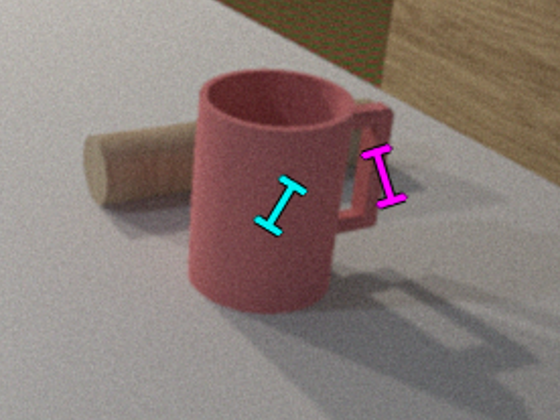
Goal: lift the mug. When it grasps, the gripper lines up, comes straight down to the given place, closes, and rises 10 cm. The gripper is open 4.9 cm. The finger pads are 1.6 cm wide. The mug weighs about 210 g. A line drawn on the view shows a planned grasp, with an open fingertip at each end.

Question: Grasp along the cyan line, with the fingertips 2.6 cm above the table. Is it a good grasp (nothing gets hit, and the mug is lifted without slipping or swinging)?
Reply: Yes.
